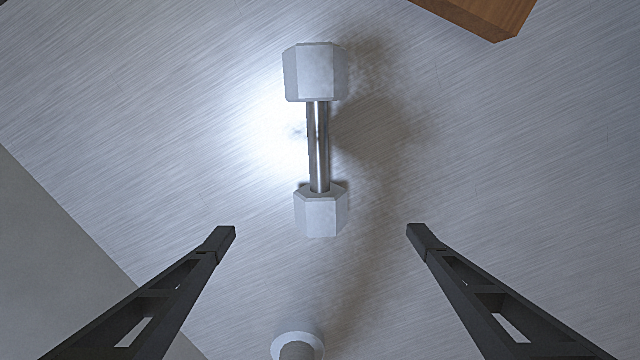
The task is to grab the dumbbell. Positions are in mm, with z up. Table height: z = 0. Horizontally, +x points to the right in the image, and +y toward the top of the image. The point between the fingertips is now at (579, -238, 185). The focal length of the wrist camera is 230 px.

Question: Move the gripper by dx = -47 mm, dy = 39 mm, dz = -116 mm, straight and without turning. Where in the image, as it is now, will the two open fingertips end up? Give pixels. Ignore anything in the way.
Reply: (223, 128) and (315, 127)

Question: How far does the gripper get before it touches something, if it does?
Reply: All the way

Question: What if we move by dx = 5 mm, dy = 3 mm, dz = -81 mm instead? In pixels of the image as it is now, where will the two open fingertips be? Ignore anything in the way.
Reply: (274, 177) and (377, 175)

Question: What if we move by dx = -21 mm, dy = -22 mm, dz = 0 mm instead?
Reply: (200, 267) and (361, 265)

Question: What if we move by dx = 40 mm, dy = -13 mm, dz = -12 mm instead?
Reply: (316, 240) and (466, 238)

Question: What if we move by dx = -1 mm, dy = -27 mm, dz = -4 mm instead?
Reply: (241, 270) and (395, 268)

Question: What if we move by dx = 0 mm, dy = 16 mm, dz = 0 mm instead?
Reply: (232, 202) and (409, 200)

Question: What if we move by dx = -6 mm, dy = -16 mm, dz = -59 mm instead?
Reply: (256, 209) and (368, 207)

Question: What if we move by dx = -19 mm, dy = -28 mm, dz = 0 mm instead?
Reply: (206, 276) and (364, 274)

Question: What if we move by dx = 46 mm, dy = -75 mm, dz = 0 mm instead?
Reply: (325, 338) and (466, 337)
